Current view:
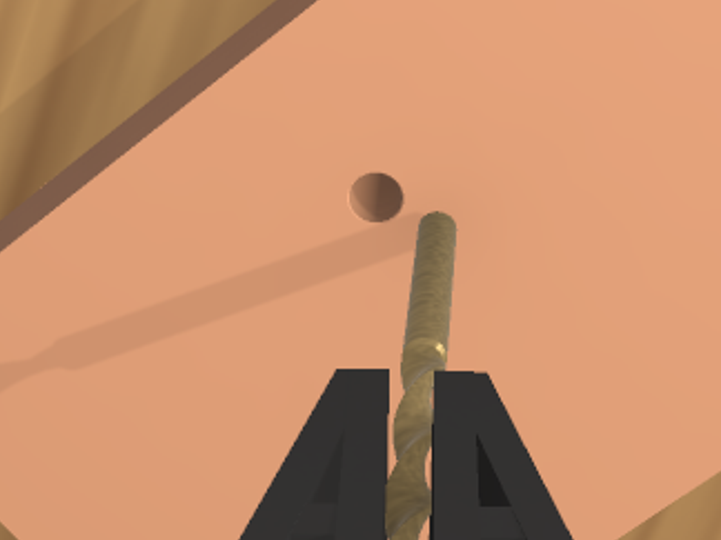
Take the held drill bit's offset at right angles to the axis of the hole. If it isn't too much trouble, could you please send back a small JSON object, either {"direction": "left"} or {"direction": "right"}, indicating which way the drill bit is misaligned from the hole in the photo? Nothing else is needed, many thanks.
{"direction": "right"}
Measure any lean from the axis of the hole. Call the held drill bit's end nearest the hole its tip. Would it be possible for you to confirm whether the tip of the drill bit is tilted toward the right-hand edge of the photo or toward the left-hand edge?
It is tilted toward the right-hand edge.
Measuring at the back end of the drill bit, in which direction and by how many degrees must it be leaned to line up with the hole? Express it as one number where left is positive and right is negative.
-2°
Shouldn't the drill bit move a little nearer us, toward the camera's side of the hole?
Yes
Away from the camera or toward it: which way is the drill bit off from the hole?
away
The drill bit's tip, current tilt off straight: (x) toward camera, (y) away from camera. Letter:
x
